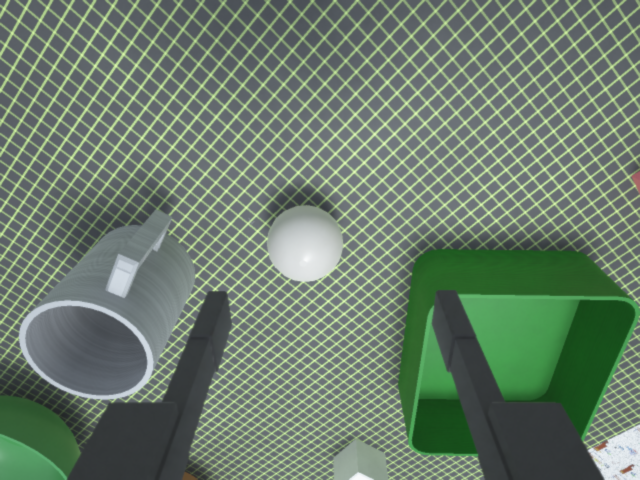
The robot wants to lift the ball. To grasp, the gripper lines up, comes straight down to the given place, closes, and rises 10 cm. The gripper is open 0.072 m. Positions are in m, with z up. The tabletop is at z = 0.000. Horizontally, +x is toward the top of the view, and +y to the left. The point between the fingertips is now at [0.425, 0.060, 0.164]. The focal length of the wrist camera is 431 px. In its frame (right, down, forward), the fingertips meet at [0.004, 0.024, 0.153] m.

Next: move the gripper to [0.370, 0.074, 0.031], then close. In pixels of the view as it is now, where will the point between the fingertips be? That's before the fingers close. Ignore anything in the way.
[308, 252]

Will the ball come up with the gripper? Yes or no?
Yes
